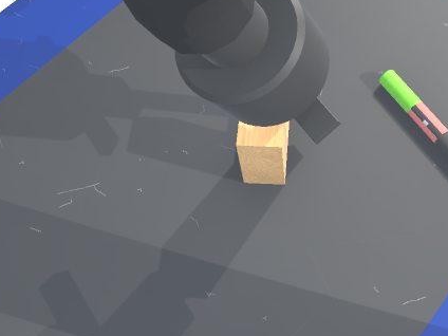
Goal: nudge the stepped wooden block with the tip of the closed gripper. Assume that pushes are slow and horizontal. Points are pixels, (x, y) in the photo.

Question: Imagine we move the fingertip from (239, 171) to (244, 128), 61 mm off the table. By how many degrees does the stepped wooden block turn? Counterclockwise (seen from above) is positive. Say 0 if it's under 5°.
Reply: -28
